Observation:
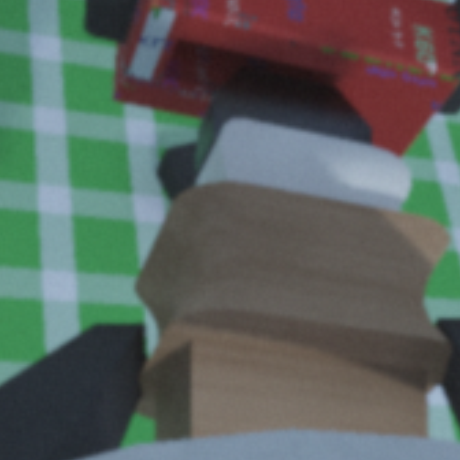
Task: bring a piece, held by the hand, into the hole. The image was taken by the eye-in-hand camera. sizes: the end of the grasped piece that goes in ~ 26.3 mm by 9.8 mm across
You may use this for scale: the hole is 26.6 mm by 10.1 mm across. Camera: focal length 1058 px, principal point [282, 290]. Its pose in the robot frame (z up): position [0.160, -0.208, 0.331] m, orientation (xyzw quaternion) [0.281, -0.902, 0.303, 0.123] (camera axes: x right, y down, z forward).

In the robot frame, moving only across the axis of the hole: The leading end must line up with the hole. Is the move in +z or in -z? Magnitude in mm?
0.5 mm -z
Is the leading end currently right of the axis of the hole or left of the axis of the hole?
Right
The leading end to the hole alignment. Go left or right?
Left
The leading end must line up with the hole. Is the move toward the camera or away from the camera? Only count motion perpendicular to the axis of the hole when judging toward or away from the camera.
Toward
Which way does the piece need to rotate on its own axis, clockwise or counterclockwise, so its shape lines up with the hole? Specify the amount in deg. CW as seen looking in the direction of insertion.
1° clockwise
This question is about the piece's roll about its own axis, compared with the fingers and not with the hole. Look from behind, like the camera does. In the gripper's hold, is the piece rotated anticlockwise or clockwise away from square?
It's rotated clockwise by 20 degrees.
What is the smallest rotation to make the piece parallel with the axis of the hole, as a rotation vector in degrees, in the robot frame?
[0, 0, 1]
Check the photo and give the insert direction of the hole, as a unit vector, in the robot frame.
[0.50, -0.86, 0.03]
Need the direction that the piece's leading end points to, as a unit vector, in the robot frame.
[0.49, -0.87, 0.03]
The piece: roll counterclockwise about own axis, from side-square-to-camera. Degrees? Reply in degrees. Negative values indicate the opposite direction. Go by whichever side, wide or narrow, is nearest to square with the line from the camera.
-20
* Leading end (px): [283, 88]
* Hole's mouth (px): [249, 79]
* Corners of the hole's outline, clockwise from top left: [177, 41], [336, 77], [313, 114], [161, 82]
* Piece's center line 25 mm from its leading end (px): [285, 215]
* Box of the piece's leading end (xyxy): [230, 65, 337, 109]
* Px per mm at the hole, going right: 6.1
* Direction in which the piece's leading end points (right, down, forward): [-0.01, -0.88, 0.48]
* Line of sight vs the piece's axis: 50°
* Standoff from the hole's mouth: 0.2 mm
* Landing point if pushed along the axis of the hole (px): [283, 87]
